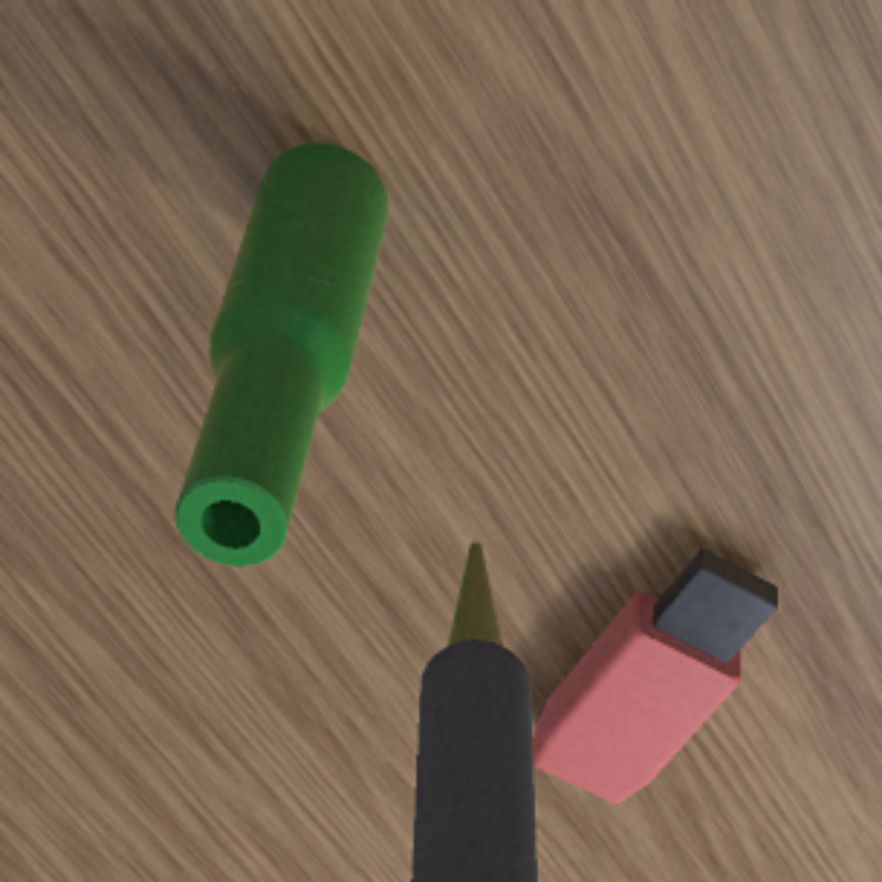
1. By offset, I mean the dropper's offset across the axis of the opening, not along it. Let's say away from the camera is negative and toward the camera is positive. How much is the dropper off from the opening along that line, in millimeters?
+19 mm
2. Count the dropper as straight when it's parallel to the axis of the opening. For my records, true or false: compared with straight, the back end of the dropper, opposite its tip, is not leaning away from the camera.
True
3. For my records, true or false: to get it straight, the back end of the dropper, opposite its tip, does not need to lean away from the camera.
False
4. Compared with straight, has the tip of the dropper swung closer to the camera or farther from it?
farther
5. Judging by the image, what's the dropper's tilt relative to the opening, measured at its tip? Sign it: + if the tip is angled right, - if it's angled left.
-3°
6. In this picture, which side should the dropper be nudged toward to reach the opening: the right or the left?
It should be nudged toward the left.
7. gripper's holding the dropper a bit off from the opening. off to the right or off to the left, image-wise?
to the right
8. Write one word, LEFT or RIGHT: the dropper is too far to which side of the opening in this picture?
RIGHT
